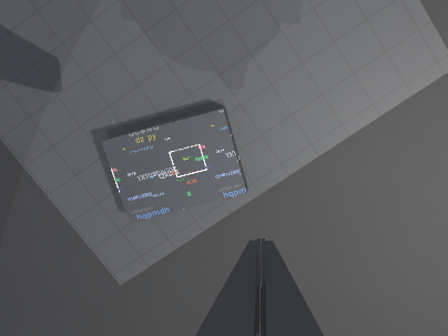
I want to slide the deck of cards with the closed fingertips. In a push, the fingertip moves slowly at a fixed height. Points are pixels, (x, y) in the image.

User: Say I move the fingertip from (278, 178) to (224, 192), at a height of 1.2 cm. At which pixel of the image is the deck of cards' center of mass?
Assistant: (177, 164)

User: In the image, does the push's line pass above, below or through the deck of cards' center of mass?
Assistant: Below it

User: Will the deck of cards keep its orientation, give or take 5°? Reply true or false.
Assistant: false
